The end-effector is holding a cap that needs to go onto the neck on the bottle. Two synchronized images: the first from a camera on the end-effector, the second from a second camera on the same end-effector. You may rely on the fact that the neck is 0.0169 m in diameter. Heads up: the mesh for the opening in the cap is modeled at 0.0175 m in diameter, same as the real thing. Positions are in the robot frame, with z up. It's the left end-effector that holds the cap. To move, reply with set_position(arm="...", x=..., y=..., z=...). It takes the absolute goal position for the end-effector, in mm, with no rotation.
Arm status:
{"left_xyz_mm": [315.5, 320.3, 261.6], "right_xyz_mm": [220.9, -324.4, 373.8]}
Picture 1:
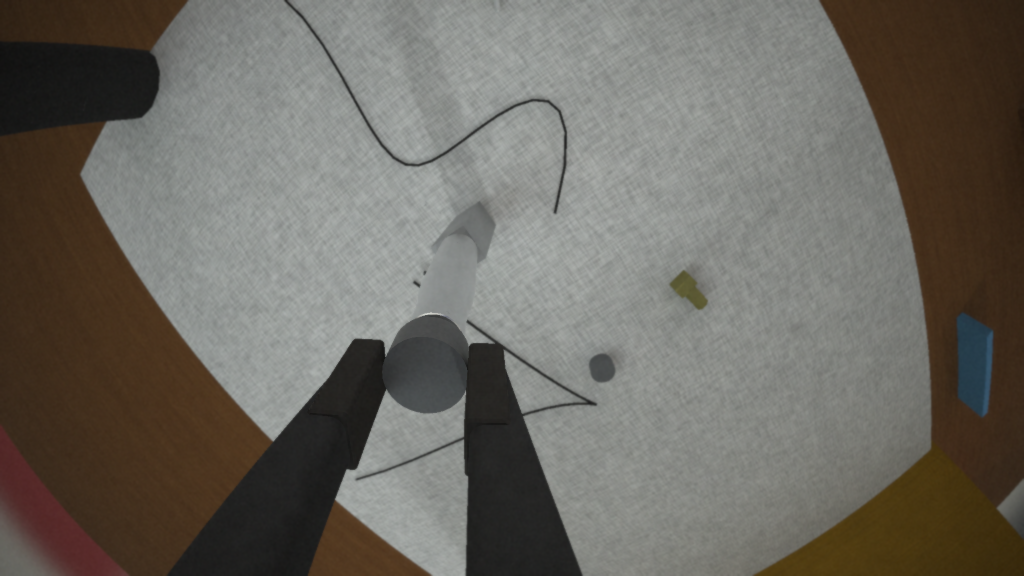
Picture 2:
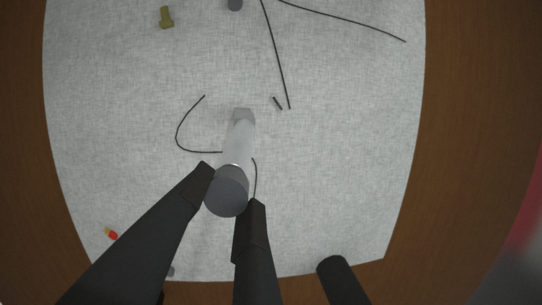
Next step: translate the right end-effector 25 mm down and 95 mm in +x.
set_position(arm="right", x=315.9, y=-324.4, z=348.8)
